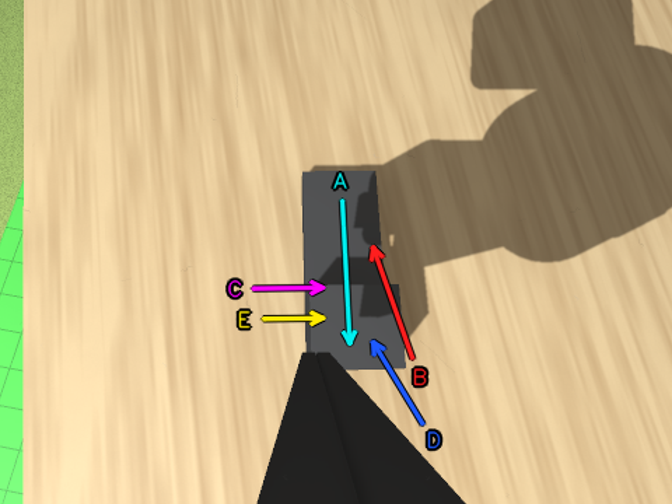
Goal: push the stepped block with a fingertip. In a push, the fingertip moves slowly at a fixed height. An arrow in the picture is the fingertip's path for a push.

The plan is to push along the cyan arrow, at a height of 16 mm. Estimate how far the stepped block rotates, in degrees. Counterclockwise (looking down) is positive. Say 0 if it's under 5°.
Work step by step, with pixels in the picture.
The push goes from (342, 200) to (349, 343).
In the picture, it goes mostly down.
The center of mass is at (345, 291).
The push's line passes through the center of mass.
Pushing down, through the center of mass, slides it with almost no turn.
Answer: 0
